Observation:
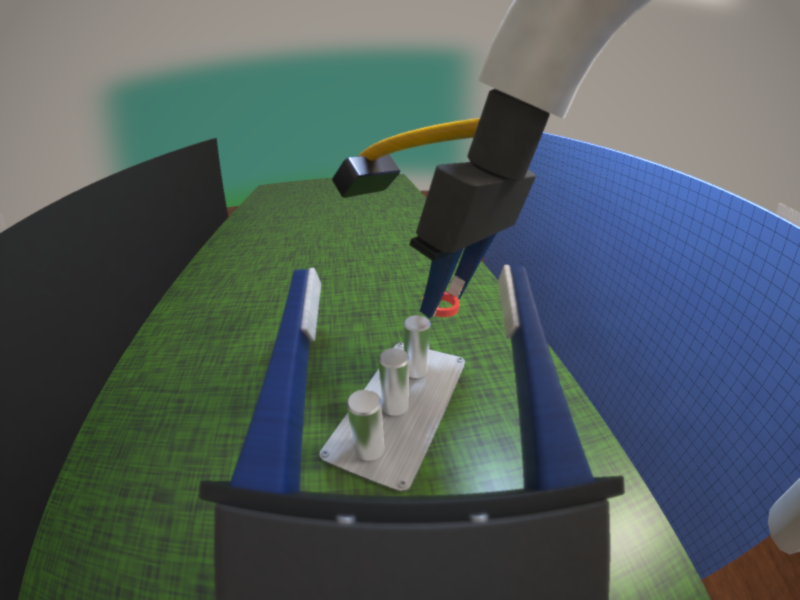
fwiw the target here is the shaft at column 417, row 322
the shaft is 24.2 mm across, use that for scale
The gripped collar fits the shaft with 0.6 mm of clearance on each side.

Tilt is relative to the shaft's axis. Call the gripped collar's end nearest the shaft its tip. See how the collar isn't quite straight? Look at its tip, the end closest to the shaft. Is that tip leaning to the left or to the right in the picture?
Left

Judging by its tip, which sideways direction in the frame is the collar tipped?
Left

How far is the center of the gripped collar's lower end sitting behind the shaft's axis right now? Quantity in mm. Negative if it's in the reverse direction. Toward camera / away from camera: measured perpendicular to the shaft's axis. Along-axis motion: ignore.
+7.6
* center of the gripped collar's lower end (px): [440, 307]
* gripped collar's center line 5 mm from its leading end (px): [440, 302]
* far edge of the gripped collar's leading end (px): [440, 298]
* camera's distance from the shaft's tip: 31.2 cm
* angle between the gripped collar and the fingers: 14°
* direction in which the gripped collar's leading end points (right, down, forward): [-0.06, 0.86, 0.50]
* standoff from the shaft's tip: 12.0 mm
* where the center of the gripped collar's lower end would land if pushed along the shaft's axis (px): [439, 318]
